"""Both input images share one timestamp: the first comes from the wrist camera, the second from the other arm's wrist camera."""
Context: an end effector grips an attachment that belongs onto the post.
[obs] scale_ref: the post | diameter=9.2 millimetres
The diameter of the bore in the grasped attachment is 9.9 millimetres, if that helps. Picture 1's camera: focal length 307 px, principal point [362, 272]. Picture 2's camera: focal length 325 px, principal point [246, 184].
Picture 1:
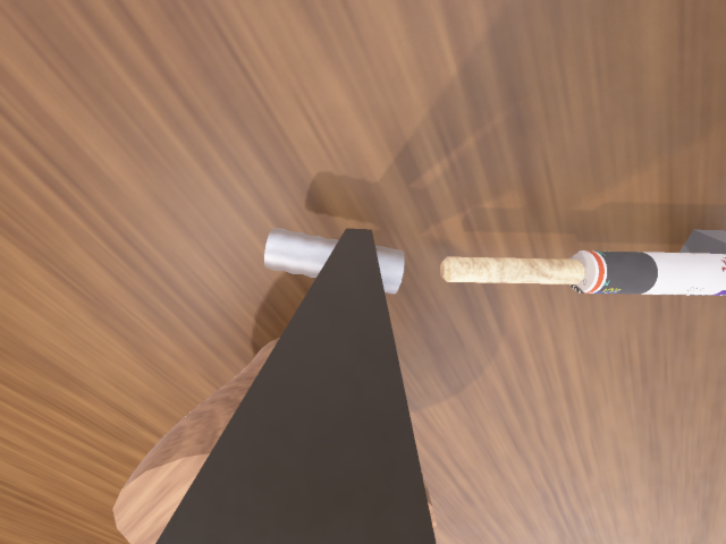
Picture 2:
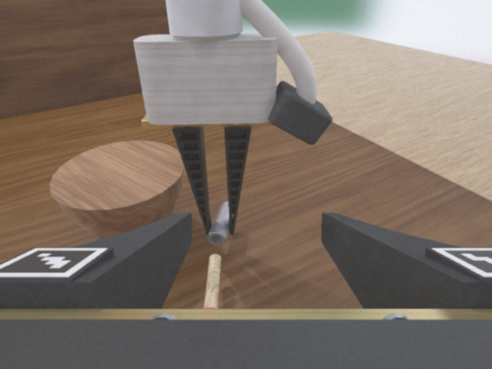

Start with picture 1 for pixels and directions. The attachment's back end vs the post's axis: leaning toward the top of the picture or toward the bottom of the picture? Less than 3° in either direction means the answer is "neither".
up
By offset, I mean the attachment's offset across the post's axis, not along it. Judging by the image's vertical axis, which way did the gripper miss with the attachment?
Down
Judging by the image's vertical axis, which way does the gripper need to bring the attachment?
Up
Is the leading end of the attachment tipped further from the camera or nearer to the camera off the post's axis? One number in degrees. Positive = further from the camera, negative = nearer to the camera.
5
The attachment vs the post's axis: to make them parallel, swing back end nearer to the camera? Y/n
no
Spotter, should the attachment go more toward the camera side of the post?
No
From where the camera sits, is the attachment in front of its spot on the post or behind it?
in front
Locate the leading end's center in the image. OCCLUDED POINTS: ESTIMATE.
[398, 272]
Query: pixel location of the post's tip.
[442, 269]
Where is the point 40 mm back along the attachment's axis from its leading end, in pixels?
[284, 250]
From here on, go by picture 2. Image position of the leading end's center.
[216, 239]
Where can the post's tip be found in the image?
[215, 256]
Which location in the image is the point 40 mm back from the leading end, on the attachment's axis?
[227, 210]
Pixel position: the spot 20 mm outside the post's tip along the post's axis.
[217, 238]
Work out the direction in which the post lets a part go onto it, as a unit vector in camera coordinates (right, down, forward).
[0.01, 0.57, -0.82]
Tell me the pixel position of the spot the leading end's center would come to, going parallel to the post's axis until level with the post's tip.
[215, 253]
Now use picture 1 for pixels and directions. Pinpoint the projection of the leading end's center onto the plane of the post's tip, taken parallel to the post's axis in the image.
[444, 273]
